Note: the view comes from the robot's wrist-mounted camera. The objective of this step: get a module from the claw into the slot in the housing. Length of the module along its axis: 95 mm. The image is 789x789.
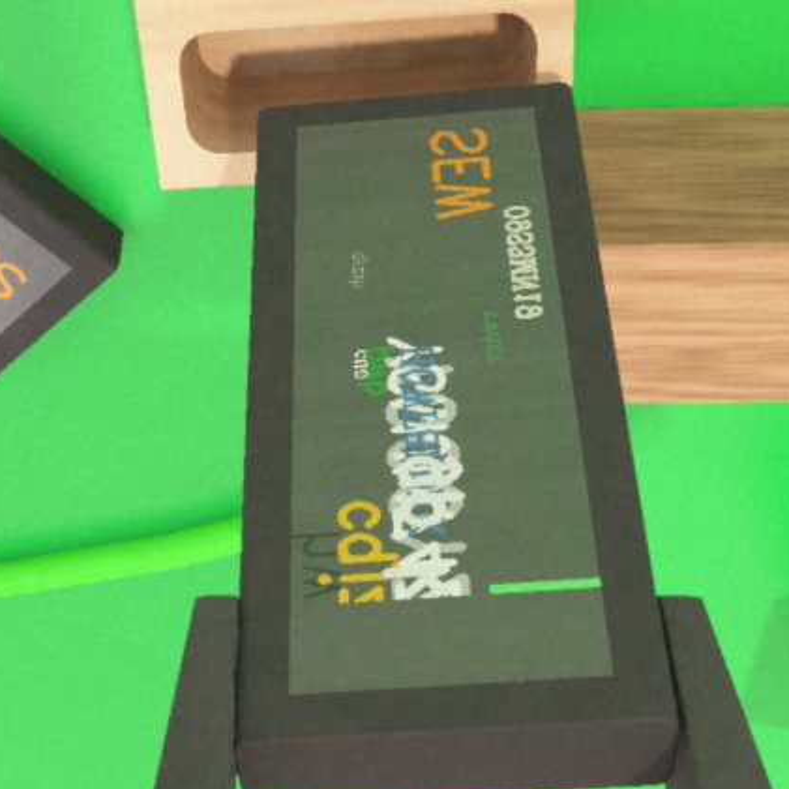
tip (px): (415, 129)
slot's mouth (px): (358, 85)
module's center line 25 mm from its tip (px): (423, 258)
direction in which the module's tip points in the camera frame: [0.00, -0.78, 0.62]
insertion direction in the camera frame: [0.02, -0.68, 0.73]
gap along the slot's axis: 4.2 mm
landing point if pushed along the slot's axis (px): (414, 114)
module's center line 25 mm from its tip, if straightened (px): (421, 229)

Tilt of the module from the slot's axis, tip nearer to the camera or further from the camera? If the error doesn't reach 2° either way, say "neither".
nearer

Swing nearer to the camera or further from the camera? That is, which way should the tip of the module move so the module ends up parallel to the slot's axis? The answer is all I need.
further

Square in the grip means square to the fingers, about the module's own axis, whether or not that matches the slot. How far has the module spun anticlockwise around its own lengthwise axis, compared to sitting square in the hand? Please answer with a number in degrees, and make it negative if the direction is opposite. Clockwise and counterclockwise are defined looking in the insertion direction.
6

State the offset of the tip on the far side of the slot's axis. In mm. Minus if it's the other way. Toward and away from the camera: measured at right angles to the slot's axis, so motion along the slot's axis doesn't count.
4.1

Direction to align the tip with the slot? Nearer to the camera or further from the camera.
nearer

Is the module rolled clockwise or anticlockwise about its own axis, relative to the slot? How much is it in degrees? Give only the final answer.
1° anticlockwise

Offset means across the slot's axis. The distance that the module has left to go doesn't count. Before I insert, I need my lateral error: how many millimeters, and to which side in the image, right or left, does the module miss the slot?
6.7 mm, right
